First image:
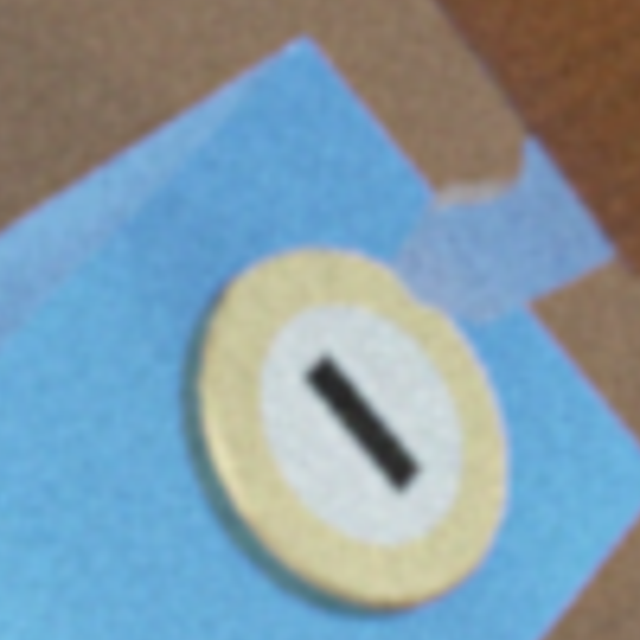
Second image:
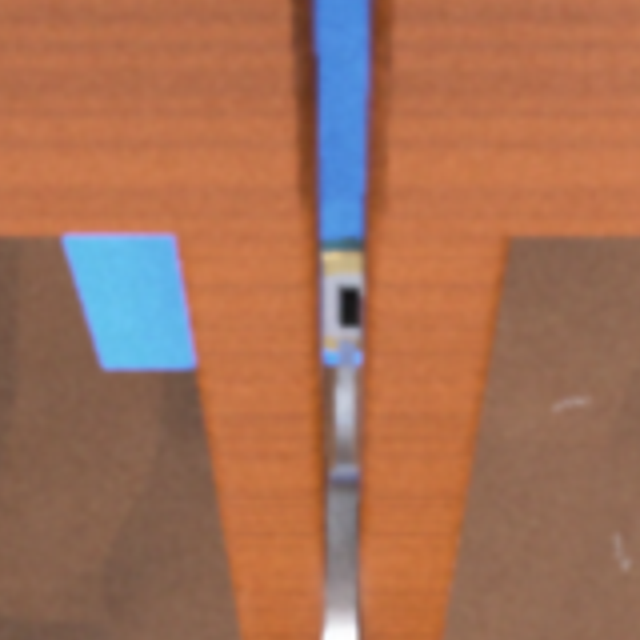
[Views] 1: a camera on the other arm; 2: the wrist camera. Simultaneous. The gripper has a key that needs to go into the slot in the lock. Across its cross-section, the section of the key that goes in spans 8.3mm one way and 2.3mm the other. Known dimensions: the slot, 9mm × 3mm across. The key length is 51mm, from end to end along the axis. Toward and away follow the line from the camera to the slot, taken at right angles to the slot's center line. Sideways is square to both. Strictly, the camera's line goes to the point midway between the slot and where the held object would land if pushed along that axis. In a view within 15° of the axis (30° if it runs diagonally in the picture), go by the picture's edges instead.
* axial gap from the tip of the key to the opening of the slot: 11.0 mm
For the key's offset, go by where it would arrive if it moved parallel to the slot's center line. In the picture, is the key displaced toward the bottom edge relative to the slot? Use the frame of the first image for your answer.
No
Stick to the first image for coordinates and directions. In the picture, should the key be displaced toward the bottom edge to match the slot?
Yes
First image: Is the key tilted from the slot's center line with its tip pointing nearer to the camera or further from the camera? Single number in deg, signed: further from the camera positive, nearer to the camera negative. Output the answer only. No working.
0.8
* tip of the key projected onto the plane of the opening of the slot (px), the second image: [346, 277]
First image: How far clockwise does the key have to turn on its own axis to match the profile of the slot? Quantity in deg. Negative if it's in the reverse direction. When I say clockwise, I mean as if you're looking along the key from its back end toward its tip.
-1.9
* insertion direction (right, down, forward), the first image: [-0.55, 0.30, 0.78]
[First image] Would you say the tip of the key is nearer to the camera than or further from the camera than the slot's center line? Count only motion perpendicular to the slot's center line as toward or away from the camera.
nearer
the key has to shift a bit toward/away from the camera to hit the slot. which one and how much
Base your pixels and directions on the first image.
away, 1.7 mm
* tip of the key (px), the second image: [346, 346]
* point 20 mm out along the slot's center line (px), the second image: [348, 432]
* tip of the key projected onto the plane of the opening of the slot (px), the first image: [292, 341]
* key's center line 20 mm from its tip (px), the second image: [344, 479]
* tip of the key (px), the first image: [412, 273]
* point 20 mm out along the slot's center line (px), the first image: [589, 303]
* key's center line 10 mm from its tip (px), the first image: [527, 210]
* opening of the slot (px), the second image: [348, 306]
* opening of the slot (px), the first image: [362, 423]
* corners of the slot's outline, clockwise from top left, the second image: [336, 286], [358, 285], [360, 326], [339, 327]
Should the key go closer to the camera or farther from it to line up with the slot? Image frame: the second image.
Farther
